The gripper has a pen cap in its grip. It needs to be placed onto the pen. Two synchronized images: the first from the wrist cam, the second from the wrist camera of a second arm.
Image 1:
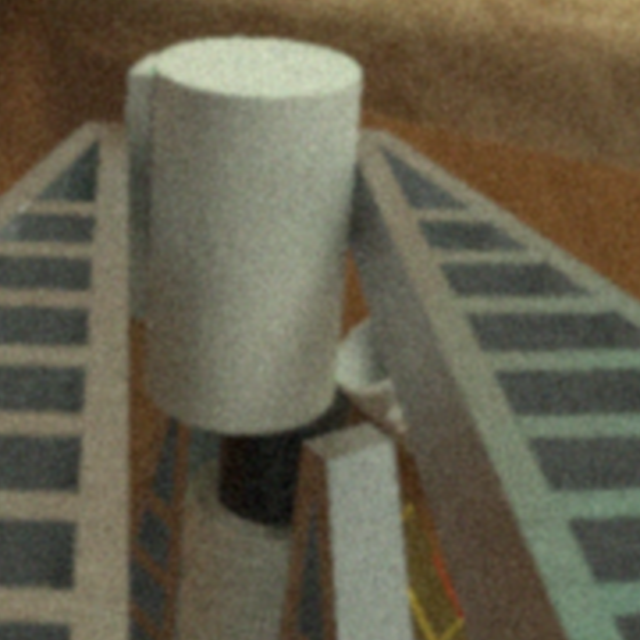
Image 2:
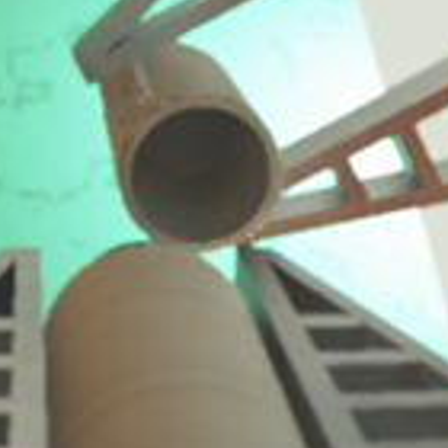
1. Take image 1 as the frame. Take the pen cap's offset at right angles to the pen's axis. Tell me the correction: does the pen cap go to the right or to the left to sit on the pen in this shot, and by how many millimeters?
To the right, 5.3 millimeters

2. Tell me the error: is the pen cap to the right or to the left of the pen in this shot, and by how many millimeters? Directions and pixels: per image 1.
To the left, 5.3 millimeters

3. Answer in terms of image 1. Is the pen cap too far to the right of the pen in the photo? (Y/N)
N

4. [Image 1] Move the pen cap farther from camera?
Yes

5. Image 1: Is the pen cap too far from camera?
No
